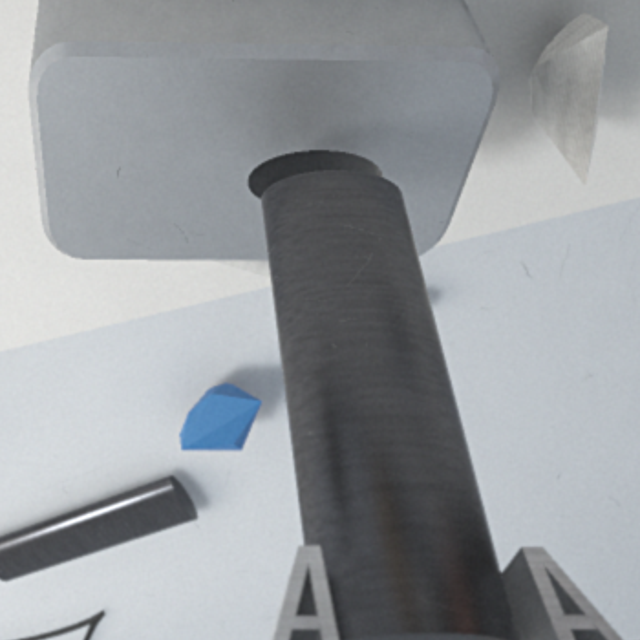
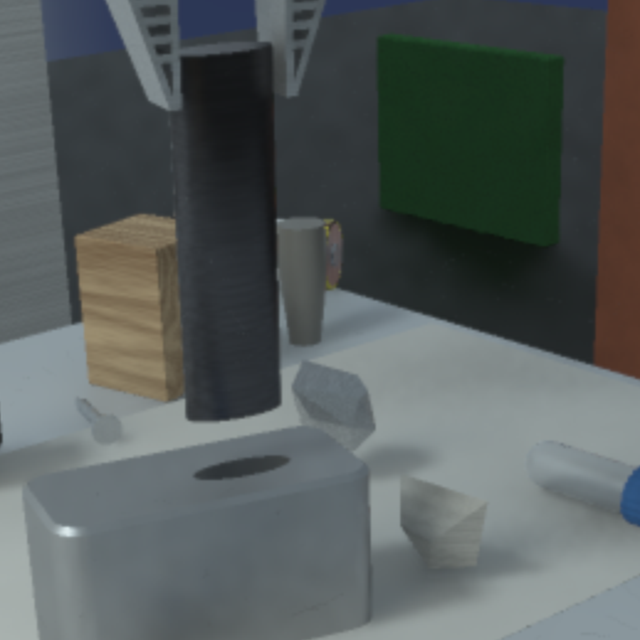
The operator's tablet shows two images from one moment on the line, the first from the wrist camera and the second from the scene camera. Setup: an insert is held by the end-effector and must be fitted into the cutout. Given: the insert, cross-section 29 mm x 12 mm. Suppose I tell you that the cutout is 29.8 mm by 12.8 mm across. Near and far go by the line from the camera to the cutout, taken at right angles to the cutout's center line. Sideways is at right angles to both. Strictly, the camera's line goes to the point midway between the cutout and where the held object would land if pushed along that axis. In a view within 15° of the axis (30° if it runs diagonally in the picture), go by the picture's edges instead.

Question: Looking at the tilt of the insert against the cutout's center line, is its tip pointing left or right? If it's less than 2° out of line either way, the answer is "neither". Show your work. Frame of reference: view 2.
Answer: Tip at [234, 410]
50 mm back along its center line: [227, 242]
If it were straight, that would be at [224, 239]
The difference has a component of 2.7 px right
At about 3.67 px/mm, that's 2.7 / 3.67 = 0.7 mm
Its rear end leans asin(0.7 / 50) = 1° that way, so its tip points left
Answer: neither

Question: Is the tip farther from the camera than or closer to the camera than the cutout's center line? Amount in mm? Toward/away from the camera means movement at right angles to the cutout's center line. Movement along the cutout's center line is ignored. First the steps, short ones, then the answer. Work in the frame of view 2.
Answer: View 2: tip at [234, 410], cutout at [242, 467]
View 1: tip at [331, 199], cutout at [315, 181]
Let g be the gap along the axis, d the offset away from view 2's camera, and s the offset to the right in view 2
s ≈ -1.5 mm
In view 2 it looks 16.4 mm out along the axis: 0.92 g + 0.38 d = 16.4
In view 1 it looks 4.3 mm out along the axis: 0.52 g - 0.61 d + 0.6 s = 4.3
Solving: g = 15.8 mm, d = 4.9 mm
Answer: 4.9 mm farther

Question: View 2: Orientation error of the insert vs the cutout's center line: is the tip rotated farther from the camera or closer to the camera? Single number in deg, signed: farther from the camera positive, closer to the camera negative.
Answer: 3
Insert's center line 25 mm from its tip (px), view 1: [347, 283]
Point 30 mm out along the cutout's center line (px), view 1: [334, 266]
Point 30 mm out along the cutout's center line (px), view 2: [237, 368]
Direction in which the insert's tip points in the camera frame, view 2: [0.03, 0.89, 0.46]
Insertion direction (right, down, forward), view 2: [0.04, 0.91, 0.42]
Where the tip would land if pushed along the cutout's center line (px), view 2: [237, 461]
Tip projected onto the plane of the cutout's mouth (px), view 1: [321, 157]
